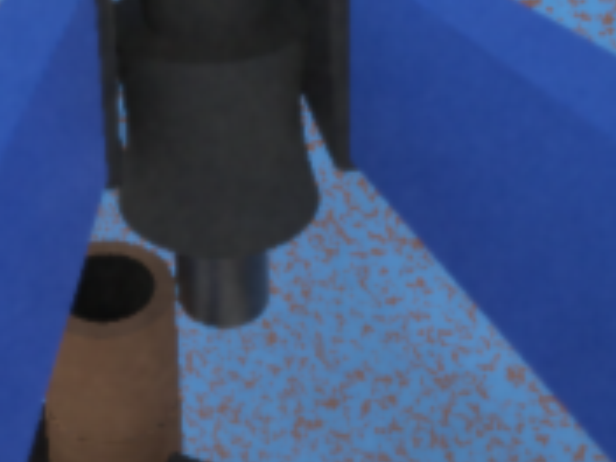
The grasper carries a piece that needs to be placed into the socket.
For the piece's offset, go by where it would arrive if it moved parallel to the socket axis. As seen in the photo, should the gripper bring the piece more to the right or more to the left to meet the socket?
It should bring it more to the left.
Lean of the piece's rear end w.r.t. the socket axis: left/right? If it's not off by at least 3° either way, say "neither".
neither
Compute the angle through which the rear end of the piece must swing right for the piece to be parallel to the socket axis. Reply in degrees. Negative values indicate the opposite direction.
1.0
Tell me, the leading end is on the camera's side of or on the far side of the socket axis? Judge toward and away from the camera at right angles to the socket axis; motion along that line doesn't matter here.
Camera's side
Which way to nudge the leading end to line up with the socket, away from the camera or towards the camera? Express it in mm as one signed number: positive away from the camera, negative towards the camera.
7.3
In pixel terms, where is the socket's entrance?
(105, 286)
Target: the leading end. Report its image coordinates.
(223, 296)
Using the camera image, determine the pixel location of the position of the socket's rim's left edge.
(55, 288)
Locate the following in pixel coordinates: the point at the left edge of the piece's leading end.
(179, 299)
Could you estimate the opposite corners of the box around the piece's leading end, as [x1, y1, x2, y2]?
[179, 267, 268, 328]
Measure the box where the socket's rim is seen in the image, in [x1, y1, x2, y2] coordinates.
[55, 252, 155, 323]
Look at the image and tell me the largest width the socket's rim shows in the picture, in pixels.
100 px
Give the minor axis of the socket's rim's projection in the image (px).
69 px
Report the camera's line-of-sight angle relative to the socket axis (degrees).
51.0°
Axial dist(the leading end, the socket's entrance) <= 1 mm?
No
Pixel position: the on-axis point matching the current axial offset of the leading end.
(103, 261)
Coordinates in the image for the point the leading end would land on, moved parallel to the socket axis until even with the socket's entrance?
(224, 322)
